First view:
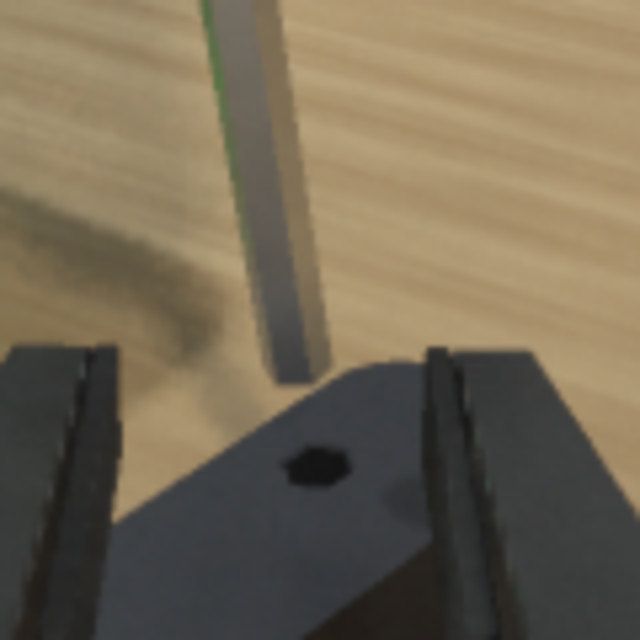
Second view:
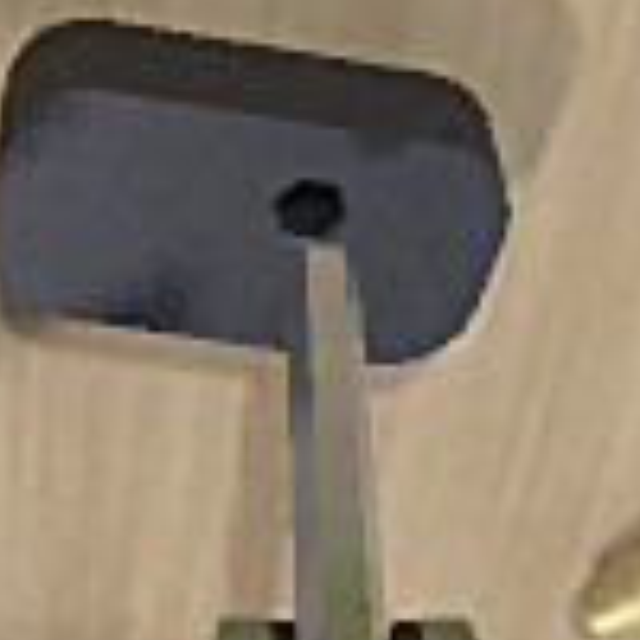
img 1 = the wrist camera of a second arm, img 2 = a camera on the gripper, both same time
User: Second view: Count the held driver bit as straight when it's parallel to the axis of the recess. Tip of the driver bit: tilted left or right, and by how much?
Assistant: Right by 2°
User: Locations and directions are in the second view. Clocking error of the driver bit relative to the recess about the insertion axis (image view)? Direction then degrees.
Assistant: CCW 9 deg
